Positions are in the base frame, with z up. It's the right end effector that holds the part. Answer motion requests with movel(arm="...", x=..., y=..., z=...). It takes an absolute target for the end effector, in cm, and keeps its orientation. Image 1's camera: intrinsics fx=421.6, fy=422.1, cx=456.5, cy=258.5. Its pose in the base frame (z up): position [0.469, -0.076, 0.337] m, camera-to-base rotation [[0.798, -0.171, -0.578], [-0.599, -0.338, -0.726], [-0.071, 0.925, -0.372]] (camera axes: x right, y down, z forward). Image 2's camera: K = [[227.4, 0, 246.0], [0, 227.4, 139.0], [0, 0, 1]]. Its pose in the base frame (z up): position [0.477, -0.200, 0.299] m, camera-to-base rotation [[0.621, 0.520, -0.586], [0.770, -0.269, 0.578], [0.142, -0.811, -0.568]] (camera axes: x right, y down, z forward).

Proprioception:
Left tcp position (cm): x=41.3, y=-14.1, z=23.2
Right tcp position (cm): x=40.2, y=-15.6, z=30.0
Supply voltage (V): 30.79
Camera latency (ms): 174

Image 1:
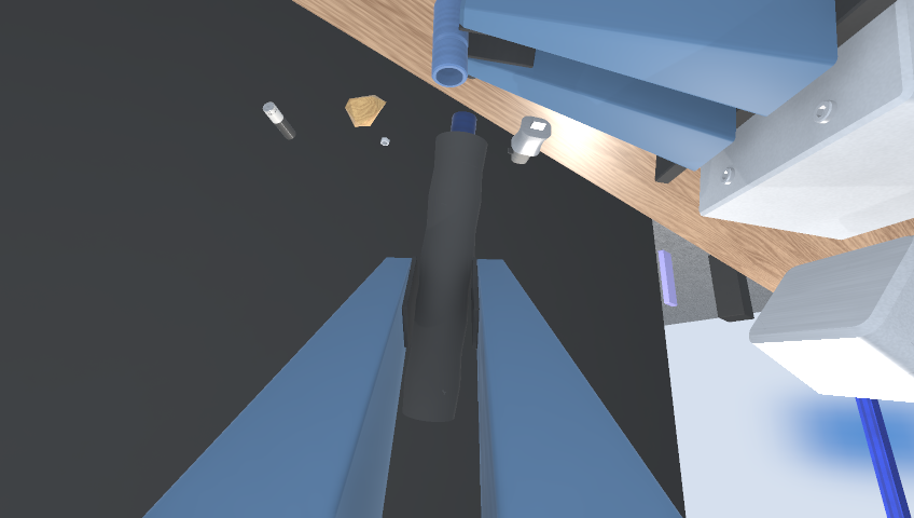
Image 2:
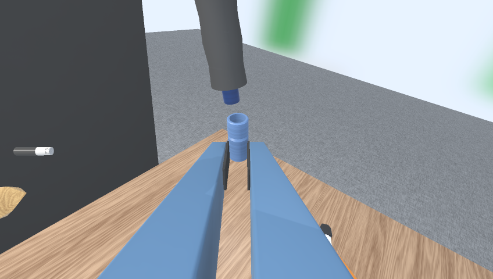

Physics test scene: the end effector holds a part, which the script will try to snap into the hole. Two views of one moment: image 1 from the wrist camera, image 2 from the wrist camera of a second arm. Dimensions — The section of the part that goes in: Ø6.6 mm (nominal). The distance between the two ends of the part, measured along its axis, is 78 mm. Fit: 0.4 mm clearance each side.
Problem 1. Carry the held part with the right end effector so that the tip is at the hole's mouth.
movel(arm="right", x=40.0, y=-15.0, z=29.0)
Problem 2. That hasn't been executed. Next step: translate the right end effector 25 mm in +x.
movel(arm="right", x=42.7, y=-15.6, z=30.0)
